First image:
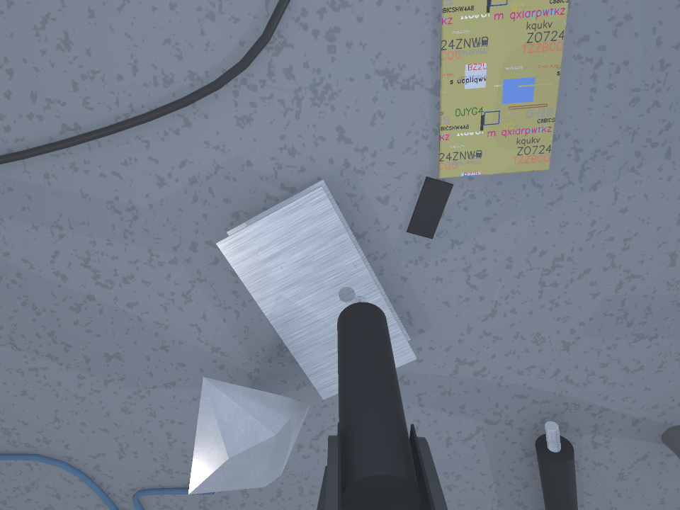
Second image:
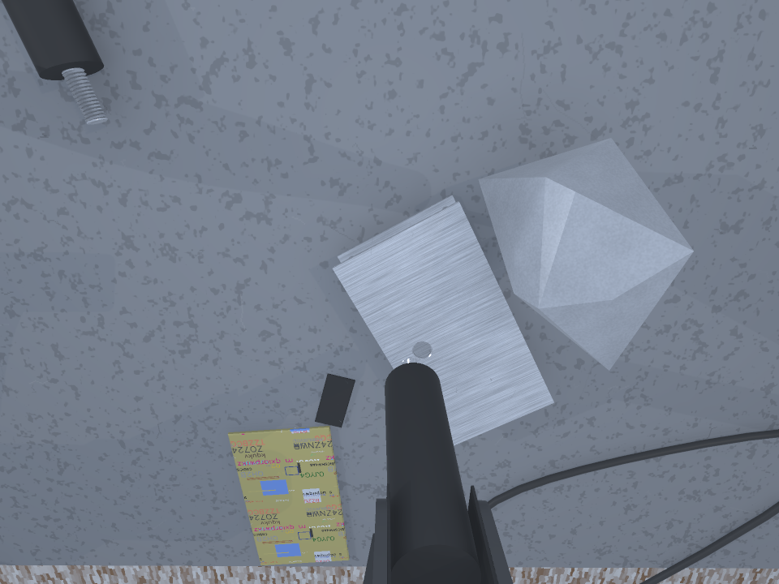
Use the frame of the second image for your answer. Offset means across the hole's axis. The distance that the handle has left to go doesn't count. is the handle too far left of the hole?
yes

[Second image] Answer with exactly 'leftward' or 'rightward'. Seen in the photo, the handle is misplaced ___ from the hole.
leftward

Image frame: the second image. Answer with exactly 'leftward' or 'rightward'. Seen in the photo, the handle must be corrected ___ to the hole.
rightward

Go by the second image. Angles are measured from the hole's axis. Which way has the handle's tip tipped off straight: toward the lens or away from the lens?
Away from the lens, by 2.2°.

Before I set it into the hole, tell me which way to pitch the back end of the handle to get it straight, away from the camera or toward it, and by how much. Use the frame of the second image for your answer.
Away from the camera by 2.2°

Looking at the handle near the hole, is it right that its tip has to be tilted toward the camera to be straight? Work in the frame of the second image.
Yes
